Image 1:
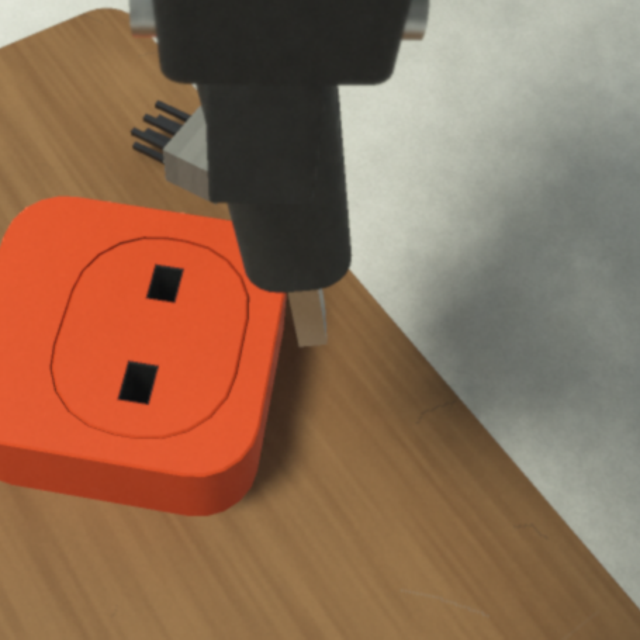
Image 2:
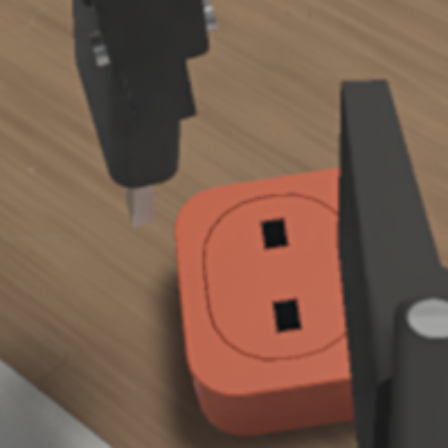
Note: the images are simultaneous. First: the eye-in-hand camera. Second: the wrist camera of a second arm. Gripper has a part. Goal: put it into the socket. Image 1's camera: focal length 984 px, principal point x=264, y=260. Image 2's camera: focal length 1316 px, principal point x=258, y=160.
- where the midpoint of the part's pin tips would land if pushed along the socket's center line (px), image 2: x=155, y=269
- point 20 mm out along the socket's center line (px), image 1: x=144, y=274
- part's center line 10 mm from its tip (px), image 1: x=302, y=226

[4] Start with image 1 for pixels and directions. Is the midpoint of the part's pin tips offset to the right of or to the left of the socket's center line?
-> right
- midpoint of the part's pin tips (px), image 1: x=309, y=267
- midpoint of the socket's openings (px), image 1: x=152, y=331
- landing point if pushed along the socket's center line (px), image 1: x=295, y=385
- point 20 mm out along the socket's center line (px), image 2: x=273, y=226

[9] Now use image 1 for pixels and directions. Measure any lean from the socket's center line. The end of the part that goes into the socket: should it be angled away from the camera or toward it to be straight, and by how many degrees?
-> Away from the camera, 3.0°

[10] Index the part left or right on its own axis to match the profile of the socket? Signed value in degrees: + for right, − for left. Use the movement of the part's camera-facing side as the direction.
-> -10.4

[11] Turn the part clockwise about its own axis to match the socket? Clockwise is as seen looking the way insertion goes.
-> yes
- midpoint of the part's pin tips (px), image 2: x=125, y=170
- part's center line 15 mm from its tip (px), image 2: x=125, y=127

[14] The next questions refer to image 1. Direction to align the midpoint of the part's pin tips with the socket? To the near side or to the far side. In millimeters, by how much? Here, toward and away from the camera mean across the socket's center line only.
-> far side, 12 mm
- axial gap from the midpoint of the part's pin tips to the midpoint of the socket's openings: 40 mm

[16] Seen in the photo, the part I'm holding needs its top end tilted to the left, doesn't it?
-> No
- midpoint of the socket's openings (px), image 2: x=280, y=273
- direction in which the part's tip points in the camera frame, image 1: [0.14, 0.59, 0.80]

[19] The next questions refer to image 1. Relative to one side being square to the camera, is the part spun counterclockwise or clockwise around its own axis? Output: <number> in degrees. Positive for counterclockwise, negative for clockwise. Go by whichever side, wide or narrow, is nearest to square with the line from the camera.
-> -5.7
